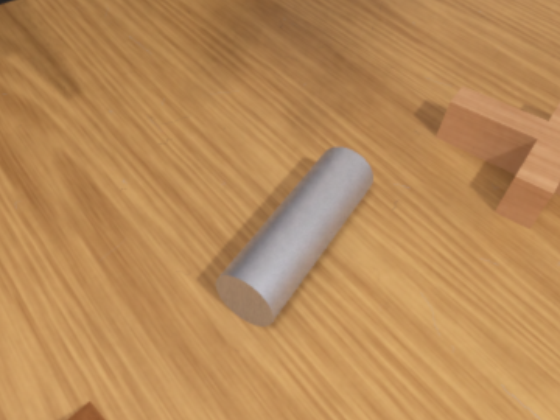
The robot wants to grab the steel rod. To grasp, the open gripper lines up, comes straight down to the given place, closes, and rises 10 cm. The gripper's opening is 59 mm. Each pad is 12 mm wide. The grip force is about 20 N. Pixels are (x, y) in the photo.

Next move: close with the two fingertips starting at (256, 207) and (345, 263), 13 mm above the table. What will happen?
It's held firmly, and lifts cleanly.
